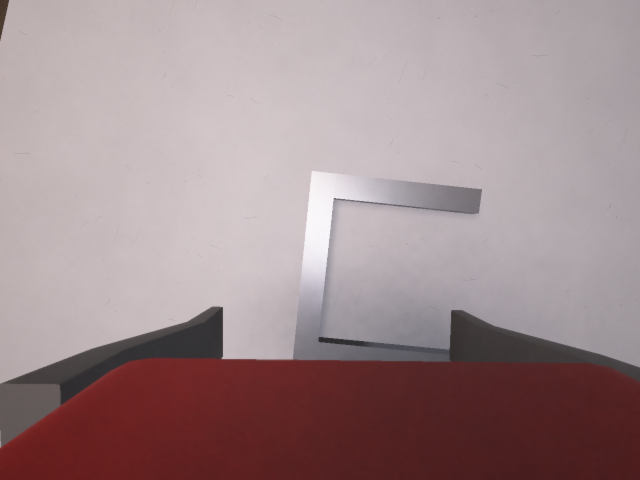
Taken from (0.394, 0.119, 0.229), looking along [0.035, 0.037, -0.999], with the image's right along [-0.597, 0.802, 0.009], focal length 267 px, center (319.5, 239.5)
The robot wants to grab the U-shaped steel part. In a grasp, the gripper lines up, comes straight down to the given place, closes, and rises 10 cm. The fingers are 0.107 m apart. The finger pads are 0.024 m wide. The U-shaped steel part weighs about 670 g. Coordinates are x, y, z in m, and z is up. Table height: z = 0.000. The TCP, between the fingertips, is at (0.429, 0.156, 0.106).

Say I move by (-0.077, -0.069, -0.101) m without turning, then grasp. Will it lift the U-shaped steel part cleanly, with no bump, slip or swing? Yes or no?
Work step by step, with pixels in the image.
Open fingertips: (253, 161) and (382, 164)
Their height above the table: 0.005 m
Way in: clear.
The fingers overlap it by 0.006 m from their tips.
They meet a corner or a slope.
That's too steep for friction to hold.
Answer: No

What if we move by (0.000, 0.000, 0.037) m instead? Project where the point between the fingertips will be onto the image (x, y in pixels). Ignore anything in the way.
(345, 377)

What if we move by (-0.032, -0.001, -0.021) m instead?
(368, 270)
